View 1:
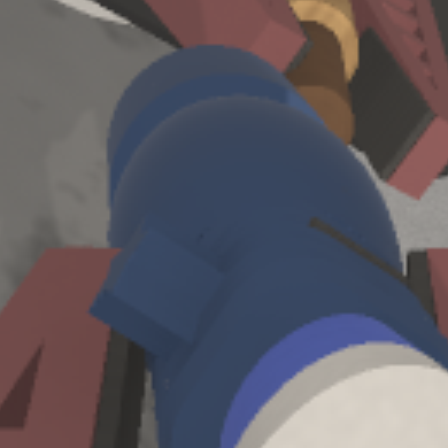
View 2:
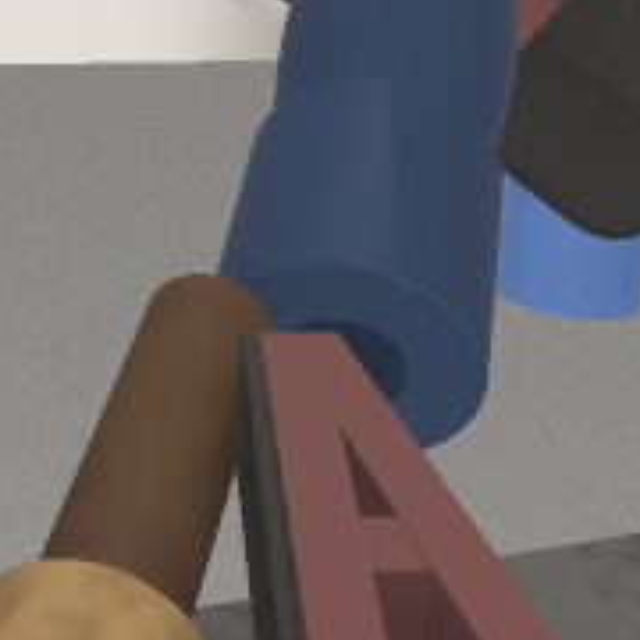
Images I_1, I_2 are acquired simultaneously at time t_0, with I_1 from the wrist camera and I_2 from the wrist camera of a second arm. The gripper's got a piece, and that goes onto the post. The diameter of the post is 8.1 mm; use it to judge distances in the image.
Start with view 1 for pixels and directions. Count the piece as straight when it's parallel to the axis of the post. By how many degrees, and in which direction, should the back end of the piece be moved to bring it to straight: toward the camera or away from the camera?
9°, away from the camera
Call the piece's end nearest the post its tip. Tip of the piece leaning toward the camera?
No
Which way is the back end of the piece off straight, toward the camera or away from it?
Toward the camera, by 9°.
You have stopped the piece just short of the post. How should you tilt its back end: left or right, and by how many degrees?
Left, 6°
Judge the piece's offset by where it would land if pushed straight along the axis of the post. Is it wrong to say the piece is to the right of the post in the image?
Yes
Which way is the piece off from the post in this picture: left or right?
left
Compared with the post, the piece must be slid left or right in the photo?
Right
